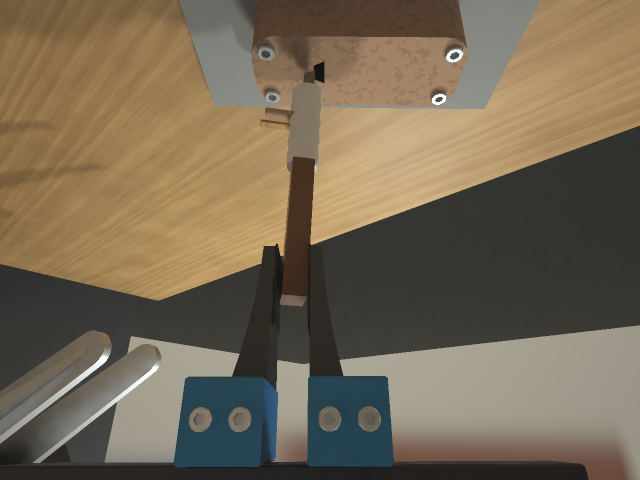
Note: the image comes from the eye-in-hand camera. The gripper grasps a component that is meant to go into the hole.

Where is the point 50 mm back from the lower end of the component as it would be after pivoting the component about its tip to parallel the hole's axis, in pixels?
(303, 205)
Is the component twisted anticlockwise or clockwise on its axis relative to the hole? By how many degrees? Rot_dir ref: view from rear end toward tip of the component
clockwise, 8.9°
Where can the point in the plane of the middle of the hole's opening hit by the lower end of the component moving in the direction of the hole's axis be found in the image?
(308, 71)
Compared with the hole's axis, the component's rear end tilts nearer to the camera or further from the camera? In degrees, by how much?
further, 2.2°
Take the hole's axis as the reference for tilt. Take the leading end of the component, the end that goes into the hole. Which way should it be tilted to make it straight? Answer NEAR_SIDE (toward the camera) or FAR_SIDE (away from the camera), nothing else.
FAR_SIDE
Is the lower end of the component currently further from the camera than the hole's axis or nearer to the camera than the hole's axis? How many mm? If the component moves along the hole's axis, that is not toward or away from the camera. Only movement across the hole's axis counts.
nearer, 0.4 mm
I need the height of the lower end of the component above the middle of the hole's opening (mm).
3.8 mm
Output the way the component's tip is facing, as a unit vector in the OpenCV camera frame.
[0.04, -0.92, 0.38]
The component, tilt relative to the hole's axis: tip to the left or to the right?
right
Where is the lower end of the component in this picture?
(308, 79)
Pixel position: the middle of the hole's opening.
(319, 72)
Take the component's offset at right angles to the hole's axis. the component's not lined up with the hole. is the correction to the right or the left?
to the right
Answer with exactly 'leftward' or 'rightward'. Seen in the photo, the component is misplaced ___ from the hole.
leftward
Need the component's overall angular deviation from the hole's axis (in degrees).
2.6°
